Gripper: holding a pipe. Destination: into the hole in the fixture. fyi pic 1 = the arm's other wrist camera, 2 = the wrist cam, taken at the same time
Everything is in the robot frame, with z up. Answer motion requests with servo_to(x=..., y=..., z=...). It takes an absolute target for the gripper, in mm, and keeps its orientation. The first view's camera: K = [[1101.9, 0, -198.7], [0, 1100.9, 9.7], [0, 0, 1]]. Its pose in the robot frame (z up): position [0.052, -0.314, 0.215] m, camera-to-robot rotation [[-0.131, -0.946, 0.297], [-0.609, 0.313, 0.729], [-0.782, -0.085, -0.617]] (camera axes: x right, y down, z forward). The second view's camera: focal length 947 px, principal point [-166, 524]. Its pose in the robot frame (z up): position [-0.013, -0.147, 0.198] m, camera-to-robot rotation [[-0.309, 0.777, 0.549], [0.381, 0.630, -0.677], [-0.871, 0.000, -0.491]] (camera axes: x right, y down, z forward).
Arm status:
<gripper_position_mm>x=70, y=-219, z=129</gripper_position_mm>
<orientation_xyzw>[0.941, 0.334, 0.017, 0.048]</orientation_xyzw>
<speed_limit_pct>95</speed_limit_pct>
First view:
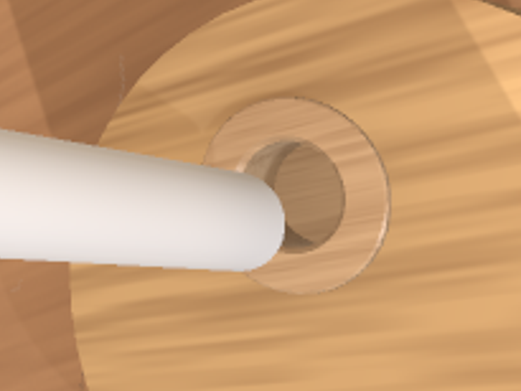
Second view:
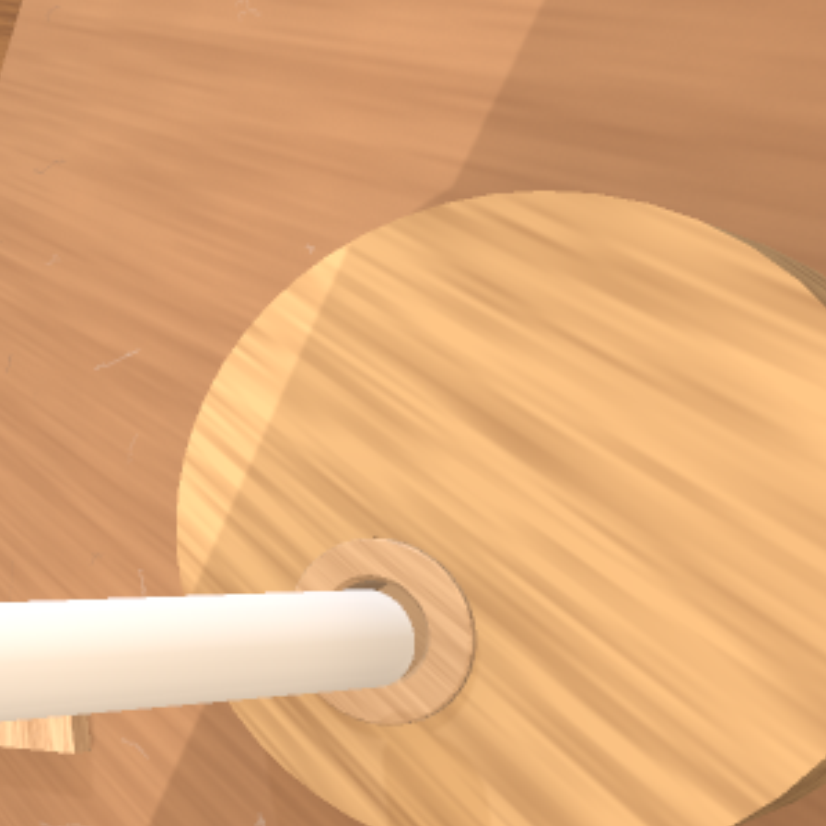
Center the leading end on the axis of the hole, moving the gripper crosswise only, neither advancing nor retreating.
servo_to(x=74, y=-224, z=129)
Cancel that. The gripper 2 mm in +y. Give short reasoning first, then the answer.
Now at x=70, y=-219, z=129
Move by x=0, y=2, z=0
x: 70 + 0 = 70
y: -219 + 2 = -217
z: 129 + 0 = 129
Answer: servo_to(x=70, y=-217, z=129)
